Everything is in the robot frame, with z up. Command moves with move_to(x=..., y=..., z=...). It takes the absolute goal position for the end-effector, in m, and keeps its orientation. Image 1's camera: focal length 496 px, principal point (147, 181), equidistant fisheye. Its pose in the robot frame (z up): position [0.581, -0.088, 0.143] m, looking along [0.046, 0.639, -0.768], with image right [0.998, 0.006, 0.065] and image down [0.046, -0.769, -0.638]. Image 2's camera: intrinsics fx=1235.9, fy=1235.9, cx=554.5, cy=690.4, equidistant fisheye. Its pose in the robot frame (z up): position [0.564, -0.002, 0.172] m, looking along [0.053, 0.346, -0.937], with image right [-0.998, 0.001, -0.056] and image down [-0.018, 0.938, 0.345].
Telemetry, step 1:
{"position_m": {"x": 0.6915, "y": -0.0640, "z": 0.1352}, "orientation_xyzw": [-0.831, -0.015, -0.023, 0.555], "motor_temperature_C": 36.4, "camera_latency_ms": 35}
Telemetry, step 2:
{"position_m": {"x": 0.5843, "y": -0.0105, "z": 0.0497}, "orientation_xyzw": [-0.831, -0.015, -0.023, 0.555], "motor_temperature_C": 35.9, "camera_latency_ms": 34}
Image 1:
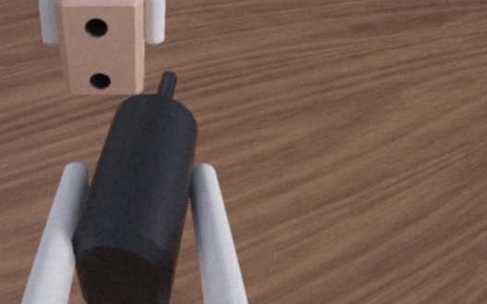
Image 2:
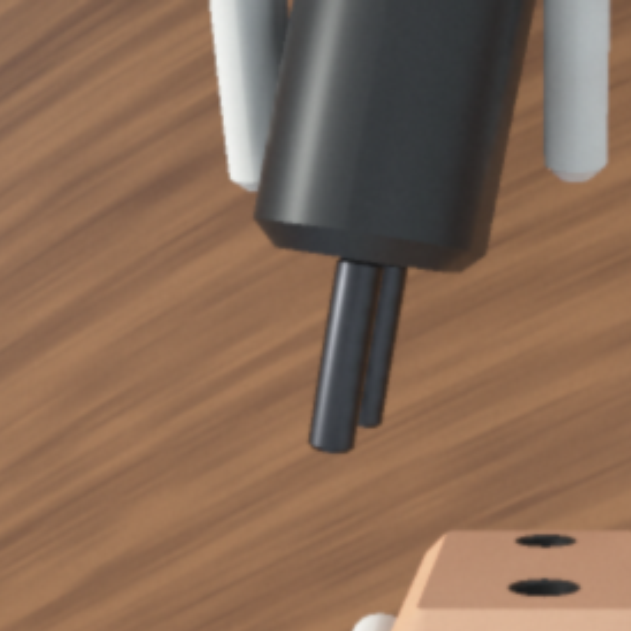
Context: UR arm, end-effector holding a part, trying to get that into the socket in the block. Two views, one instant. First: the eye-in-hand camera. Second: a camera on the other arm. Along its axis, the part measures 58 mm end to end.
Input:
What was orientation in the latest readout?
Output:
[-0.831, -0.015, -0.023, 0.555]
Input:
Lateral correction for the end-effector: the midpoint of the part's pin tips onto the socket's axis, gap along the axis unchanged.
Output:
move_to(x=0.5641, y=-0.0106, z=0.0564)
